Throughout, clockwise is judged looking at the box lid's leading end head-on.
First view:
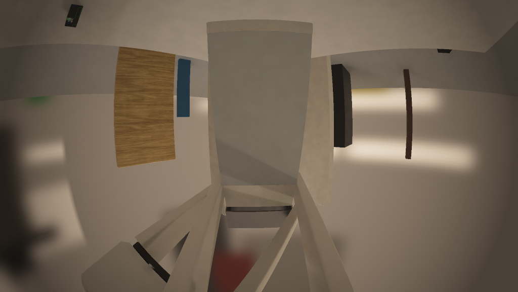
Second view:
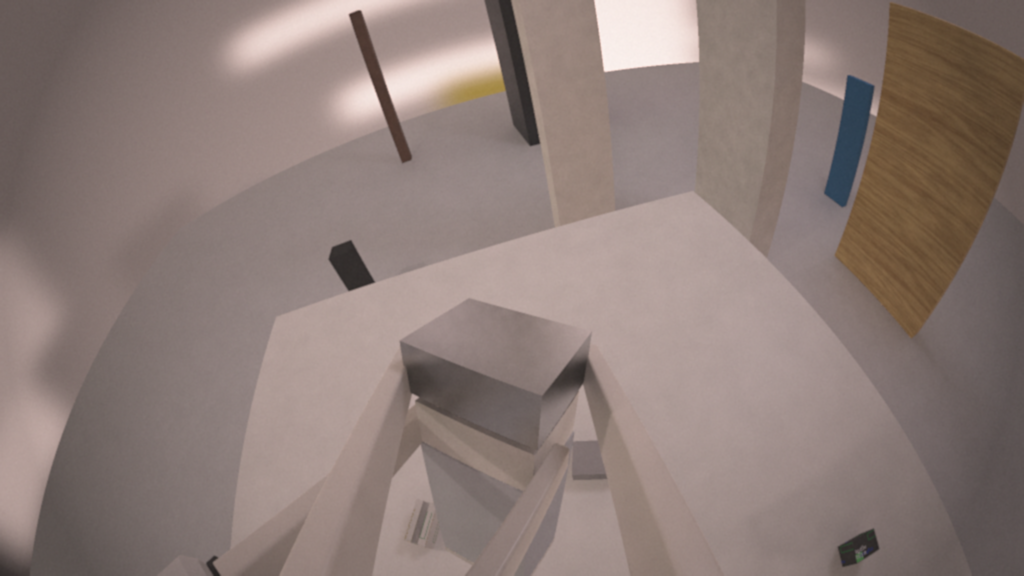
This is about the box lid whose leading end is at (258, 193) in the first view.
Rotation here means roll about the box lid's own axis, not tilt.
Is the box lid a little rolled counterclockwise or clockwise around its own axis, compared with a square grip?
counterclockwise
